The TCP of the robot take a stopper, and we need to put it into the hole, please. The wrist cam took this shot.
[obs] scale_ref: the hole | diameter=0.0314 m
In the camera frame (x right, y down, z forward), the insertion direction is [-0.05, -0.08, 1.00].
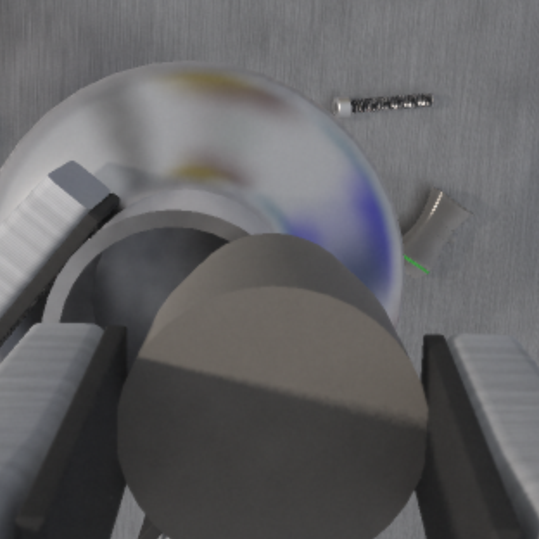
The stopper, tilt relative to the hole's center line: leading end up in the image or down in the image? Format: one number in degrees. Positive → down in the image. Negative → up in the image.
-9
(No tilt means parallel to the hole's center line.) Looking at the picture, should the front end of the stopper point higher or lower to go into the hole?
lower
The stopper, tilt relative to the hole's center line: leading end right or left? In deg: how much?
right, 2°
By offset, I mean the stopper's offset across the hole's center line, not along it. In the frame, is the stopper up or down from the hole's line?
It's up from the line in the frame.
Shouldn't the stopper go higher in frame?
No
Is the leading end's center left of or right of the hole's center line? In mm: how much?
right, 13 mm
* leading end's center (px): (271, 322)
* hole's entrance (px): (173, 340)
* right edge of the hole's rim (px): (288, 339)
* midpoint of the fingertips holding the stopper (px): (273, 406)
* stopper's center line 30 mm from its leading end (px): (272, 425)
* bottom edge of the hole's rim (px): (174, 452)
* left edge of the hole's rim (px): (58, 342)
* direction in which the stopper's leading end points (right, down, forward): [-0.02, -0.24, 0.97]
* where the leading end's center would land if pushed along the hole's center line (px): (270, 318)
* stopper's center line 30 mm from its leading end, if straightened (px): (281, 382)
